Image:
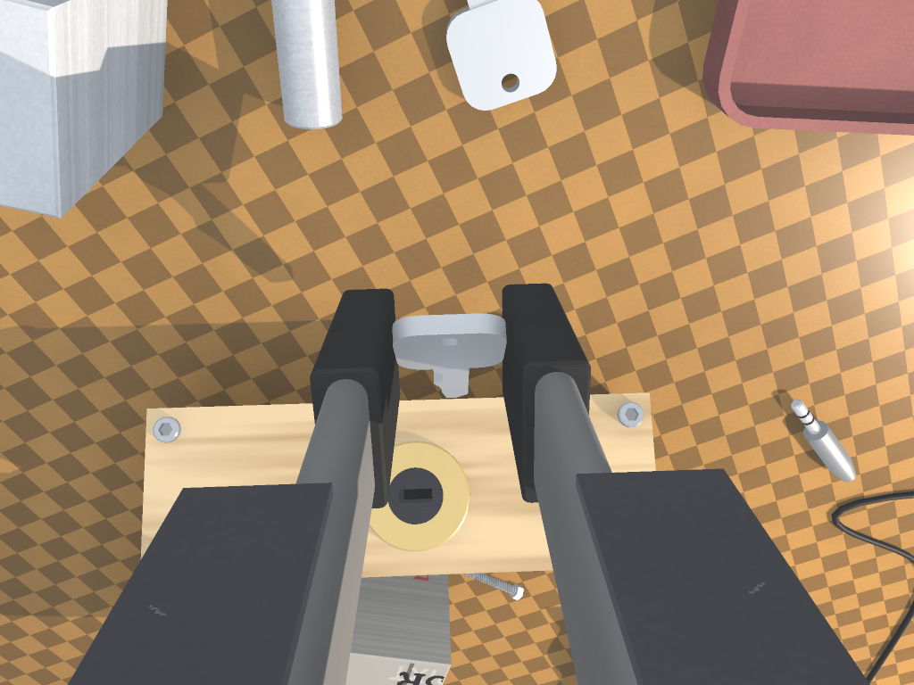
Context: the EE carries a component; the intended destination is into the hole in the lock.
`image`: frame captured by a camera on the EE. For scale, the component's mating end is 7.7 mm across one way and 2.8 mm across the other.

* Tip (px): (451, 392)
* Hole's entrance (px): (415, 495)
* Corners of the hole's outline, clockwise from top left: (398, 489), (432, 488), (432, 502), (398, 503)
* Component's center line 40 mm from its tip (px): (449, 336)
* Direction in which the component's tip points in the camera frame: [0.00, 0.33, 0.95]
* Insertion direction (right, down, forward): [-0.02, 0.18, 0.98]
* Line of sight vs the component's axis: 15°
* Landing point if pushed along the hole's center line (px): (450, 396)
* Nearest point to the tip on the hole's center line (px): (414, 496)
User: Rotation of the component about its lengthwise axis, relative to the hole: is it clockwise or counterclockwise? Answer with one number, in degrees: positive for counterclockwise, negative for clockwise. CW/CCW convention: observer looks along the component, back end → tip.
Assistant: 0
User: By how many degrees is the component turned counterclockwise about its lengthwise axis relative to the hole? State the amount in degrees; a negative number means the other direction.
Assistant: 0
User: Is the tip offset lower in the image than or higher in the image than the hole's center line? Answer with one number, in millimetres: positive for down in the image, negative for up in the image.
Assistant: -24.6
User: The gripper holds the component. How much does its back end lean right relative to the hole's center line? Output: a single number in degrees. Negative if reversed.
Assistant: -1
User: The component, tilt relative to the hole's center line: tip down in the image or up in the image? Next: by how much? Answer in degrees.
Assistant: Down, 9°
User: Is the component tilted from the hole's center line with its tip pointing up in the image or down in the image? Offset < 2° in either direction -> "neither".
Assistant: Down
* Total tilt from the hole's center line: 9°
